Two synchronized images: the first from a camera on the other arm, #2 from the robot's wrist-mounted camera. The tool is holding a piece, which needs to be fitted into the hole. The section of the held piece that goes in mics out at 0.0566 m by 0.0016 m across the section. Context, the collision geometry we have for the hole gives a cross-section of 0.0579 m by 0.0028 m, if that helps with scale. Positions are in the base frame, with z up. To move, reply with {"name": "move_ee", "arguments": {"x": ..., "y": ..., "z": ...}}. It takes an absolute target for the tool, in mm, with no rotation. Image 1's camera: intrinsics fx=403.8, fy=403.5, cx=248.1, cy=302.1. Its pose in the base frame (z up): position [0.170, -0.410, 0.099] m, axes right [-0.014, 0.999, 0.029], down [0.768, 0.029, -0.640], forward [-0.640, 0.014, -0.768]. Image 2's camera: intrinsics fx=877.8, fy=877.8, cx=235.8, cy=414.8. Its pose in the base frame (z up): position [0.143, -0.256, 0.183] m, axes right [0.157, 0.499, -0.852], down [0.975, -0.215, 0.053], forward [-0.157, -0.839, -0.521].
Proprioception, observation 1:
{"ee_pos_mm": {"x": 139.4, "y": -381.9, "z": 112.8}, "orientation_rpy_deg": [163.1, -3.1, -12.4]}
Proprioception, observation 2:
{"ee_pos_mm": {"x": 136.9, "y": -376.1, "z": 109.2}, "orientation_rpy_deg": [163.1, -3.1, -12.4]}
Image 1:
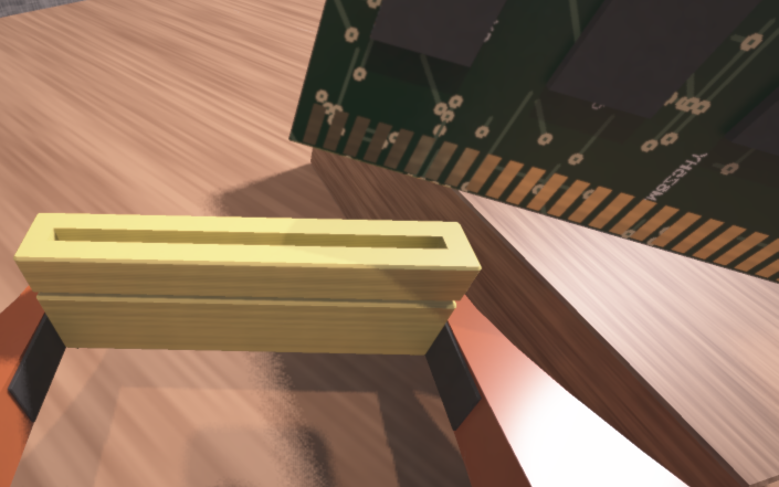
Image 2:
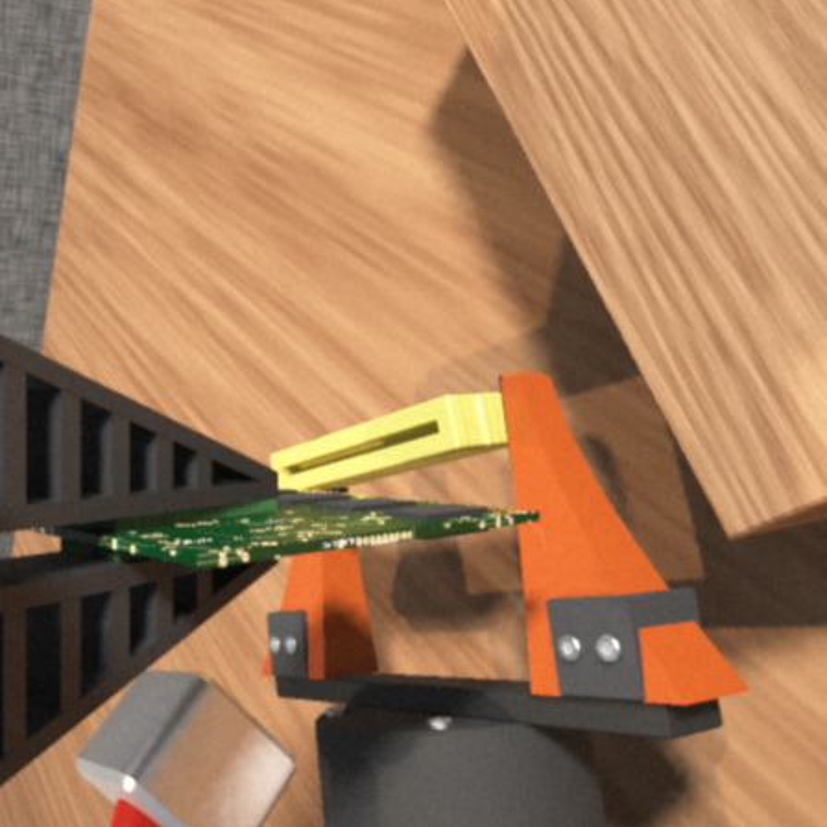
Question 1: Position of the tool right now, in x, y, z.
{"x": 136.9, "y": -376.1, "z": 109.2}
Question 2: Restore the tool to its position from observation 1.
{"name": "move_ee", "arguments": {"x": 139.4, "y": -381.9, "z": 112.8}}
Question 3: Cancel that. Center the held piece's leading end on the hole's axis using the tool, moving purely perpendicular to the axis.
{"name": "move_ee", "arguments": {"x": 123.2, "y": -407.1, "z": 108.8}}
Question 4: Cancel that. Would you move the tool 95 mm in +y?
{"name": "move_ee", "arguments": {"x": 136.9, "y": -281.1, "z": 109.2}}
